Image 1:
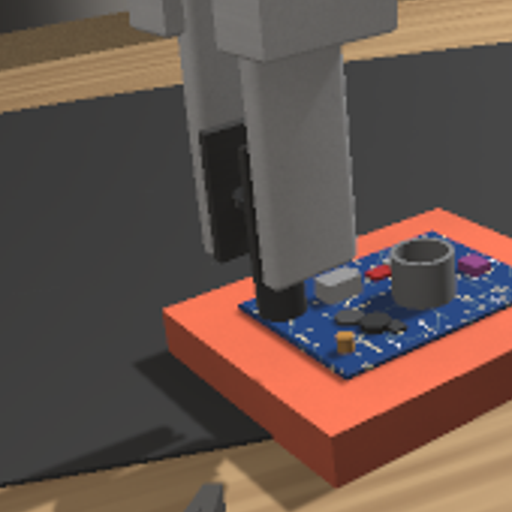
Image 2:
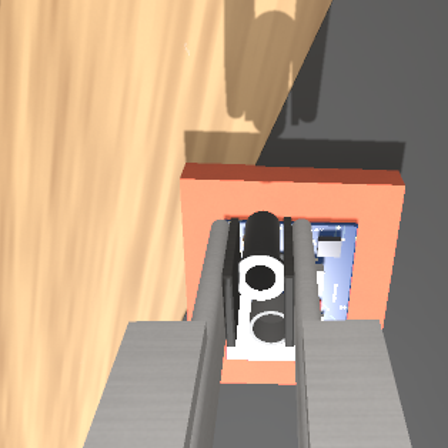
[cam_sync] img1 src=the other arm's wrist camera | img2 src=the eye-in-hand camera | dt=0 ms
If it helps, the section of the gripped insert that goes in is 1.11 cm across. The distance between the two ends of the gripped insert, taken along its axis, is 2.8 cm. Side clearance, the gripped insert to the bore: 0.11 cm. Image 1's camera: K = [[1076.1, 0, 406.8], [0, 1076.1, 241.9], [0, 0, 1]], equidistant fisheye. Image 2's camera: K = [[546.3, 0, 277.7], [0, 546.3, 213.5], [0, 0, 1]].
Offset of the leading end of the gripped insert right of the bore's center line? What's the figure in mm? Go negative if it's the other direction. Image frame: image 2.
-3.7
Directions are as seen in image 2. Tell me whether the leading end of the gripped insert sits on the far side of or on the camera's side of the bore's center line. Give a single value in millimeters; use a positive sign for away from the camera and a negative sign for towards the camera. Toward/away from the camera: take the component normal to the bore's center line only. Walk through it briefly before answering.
Image 2: leading end at (262, 226), bore at (271, 328)
Image 1: leading end at (282, 310), bore at (422, 251)
Let g be the gap along the axis, d the offset away from image 2's camera, and s the offset to the right in image 2
s ≈ -3.7 mm
In image 2 it looks -32.0 mm out along the axis: 0.65 g + 0.76 d + 0.01 s = -32.0
In image 1 it looks -11.5 mm out along the axis: 0.91 g + 0.26 d + 0.33 s = -11.5
Solving: g = 1.0 mm, d = -42.9 mm
Final answer: -42.9
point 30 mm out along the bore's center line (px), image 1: (416, 134)
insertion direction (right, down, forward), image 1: [0.05, 0.91, 0.41]
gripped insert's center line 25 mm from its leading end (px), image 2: (260, 270)
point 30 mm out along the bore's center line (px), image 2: (270, 392)
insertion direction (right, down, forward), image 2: [0.00, -0.48, 0.88]
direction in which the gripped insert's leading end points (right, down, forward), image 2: [0.00, -0.48, 0.88]
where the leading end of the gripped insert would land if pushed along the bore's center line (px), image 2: (263, 224)
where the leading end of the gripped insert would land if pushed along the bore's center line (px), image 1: (283, 314)
